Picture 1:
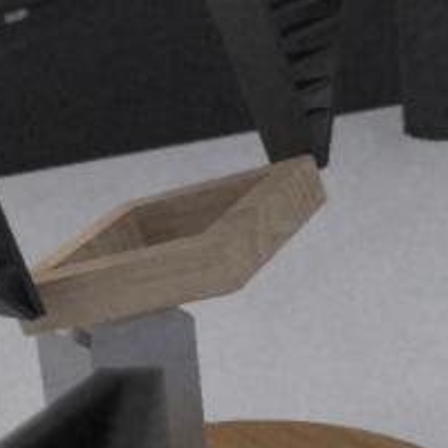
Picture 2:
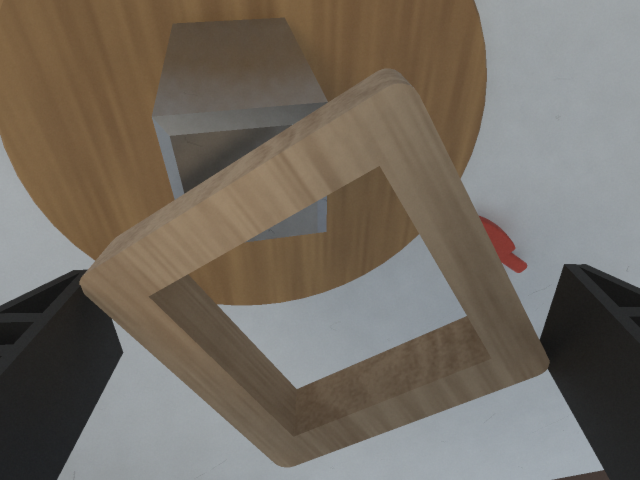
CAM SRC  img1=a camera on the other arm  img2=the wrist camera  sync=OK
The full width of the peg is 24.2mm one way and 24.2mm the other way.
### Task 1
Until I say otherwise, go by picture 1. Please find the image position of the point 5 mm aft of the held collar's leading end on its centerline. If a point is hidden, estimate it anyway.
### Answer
(172, 242)
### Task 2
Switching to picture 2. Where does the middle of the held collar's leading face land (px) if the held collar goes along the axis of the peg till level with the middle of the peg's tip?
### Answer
(315, 245)
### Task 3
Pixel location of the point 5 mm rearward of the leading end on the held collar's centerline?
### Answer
(327, 306)
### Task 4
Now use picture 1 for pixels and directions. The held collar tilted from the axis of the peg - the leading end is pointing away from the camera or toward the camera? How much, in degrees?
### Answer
toward, 4°
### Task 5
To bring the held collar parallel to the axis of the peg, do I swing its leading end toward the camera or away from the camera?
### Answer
away
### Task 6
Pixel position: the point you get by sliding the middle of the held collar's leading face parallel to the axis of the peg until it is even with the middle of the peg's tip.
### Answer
(186, 311)
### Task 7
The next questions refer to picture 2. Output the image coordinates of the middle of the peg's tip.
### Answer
(252, 189)
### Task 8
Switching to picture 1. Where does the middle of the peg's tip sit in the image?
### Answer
(111, 308)
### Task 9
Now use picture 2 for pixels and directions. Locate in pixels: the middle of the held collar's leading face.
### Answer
(327, 286)
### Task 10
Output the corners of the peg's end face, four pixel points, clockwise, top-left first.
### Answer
(169, 135), (317, 122), (317, 231), (198, 247)
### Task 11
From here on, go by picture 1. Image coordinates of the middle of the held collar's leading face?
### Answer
(182, 265)
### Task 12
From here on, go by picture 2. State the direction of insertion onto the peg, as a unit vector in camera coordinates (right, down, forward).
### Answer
[-0.19, -0.65, 0.74]
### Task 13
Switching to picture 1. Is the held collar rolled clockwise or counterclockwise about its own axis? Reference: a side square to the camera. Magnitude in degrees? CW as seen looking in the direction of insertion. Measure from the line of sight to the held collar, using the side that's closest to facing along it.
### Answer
clockwise, 33°
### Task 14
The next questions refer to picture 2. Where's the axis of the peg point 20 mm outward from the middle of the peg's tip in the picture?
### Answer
(265, 283)
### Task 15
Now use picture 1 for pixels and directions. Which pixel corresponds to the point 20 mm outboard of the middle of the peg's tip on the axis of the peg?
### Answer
(100, 214)
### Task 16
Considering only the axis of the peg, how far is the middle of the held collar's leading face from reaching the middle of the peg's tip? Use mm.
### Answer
9.9 mm
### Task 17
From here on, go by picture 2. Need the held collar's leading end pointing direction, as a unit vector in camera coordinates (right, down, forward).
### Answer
[0.01, -0.51, 0.86]
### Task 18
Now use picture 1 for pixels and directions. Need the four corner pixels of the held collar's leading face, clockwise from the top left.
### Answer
(19, 339), (138, 243), (331, 197), (239, 293)
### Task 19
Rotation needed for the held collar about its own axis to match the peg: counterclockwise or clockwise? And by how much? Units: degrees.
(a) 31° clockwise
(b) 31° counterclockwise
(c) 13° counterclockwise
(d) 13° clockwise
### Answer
a
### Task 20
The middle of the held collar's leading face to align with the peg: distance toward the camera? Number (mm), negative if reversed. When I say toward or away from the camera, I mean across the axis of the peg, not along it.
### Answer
-7.0
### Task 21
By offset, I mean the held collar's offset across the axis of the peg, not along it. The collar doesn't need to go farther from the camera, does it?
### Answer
Yes, it does.
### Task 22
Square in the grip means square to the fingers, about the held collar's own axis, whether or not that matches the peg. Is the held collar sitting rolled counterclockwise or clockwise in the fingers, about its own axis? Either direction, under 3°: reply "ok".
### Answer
counterclockwise
